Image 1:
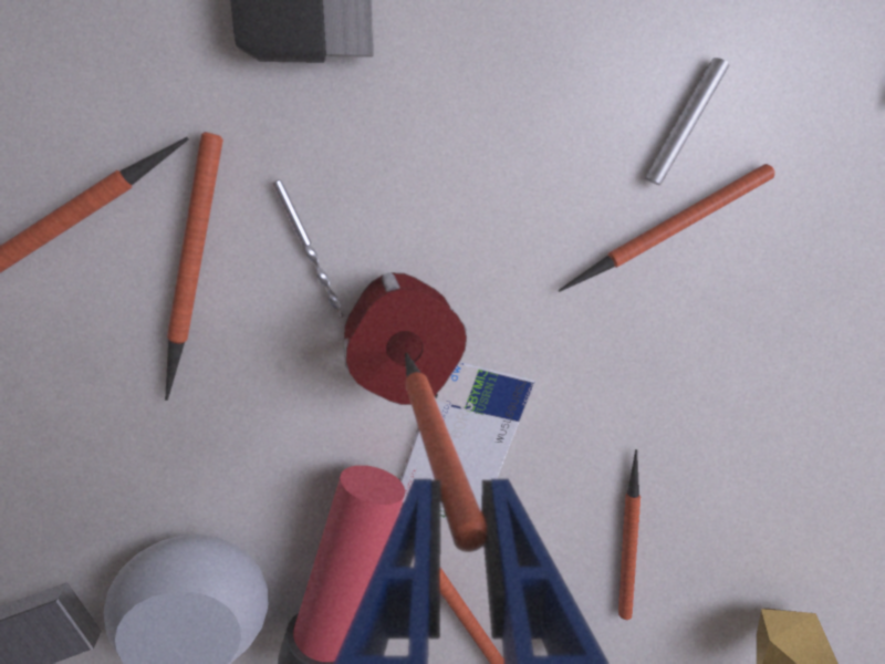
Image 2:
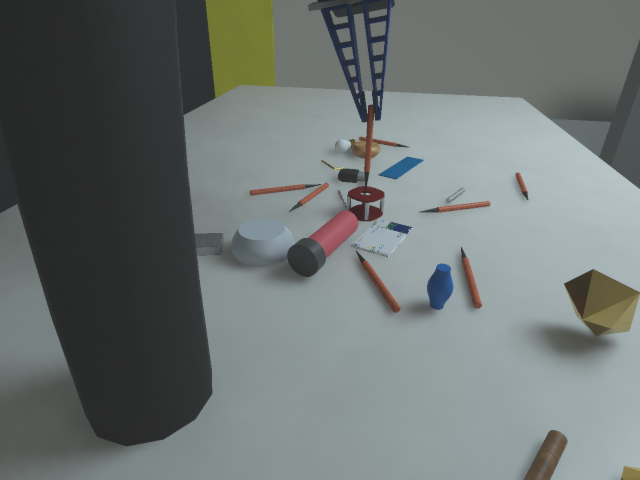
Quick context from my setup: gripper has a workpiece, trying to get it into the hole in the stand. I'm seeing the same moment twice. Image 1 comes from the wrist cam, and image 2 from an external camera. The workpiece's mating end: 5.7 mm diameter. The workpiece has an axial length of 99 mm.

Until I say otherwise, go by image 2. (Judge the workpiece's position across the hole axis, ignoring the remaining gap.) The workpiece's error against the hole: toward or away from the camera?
Toward
